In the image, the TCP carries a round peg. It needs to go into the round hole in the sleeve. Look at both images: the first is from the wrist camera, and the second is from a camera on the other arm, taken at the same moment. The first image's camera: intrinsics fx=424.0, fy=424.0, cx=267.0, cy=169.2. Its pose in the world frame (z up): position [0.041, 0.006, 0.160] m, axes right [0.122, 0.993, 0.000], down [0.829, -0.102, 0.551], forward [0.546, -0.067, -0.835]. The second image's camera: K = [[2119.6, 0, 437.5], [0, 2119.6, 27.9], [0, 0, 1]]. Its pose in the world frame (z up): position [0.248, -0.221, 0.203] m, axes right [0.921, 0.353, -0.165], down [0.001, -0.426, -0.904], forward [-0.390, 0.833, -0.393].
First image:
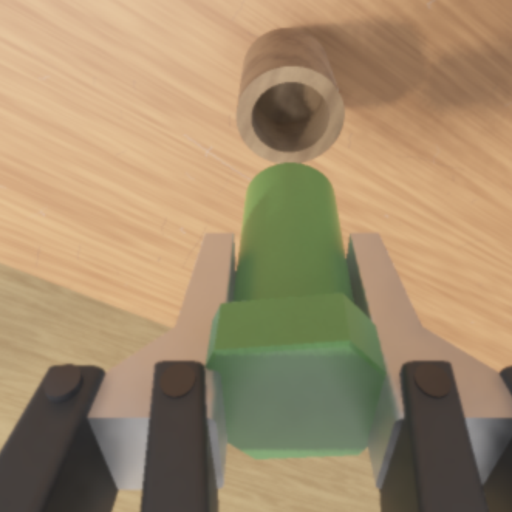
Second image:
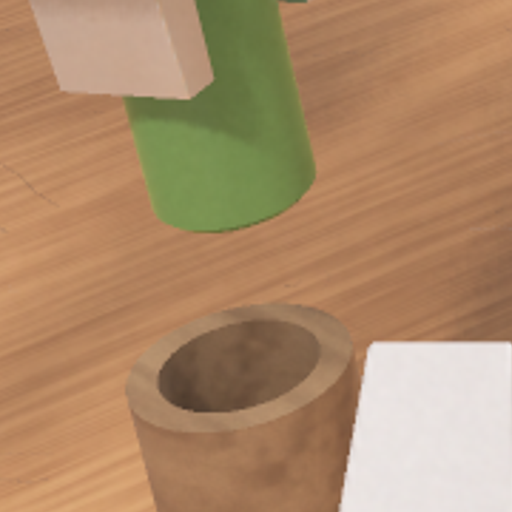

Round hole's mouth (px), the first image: (290, 118)
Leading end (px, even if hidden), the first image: (290, 197)
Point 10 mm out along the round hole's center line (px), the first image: (291, 134)
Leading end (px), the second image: (236, 193)
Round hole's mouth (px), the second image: (238, 364)
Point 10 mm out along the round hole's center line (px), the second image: (224, 306)
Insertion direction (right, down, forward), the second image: [0.17, 0.90, 0.39]
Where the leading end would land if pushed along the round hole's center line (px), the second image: (278, 376)
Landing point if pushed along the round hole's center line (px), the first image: (285, 140)

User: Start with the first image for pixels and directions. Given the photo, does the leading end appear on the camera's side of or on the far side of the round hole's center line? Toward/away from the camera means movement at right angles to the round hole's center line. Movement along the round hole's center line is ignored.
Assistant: Far side

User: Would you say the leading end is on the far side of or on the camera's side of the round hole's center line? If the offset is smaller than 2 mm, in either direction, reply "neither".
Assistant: Far side

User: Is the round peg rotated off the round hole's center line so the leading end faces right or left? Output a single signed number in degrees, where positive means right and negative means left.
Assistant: 2

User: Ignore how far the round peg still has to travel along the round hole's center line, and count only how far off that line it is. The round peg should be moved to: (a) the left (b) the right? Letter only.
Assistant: b

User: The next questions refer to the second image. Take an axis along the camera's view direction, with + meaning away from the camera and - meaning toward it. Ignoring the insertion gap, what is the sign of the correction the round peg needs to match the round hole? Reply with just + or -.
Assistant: +

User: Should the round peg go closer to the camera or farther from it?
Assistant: Farther

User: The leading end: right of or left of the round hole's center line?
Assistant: Right

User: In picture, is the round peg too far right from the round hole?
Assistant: Yes
